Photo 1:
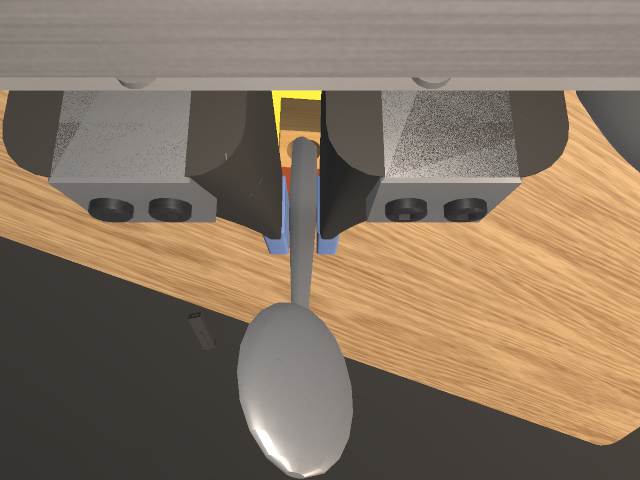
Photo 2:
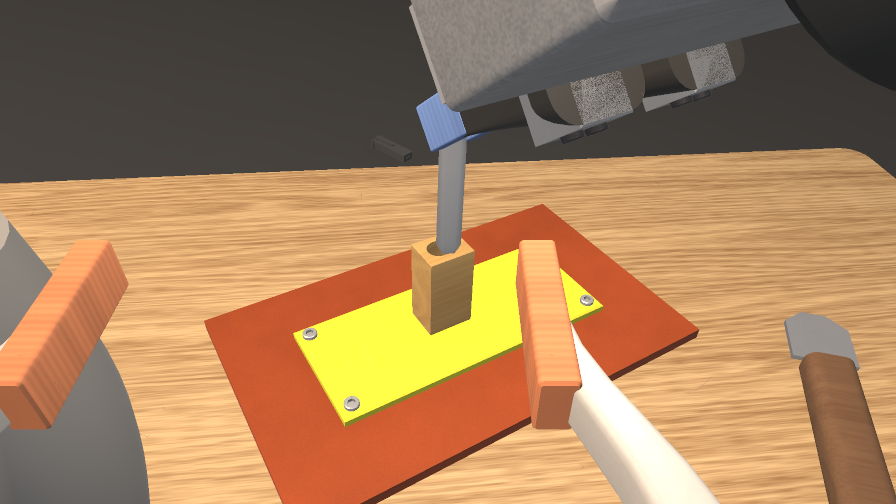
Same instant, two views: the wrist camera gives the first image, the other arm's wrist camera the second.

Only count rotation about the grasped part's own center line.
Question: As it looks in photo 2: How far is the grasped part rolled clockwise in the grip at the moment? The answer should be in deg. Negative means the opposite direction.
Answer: +31
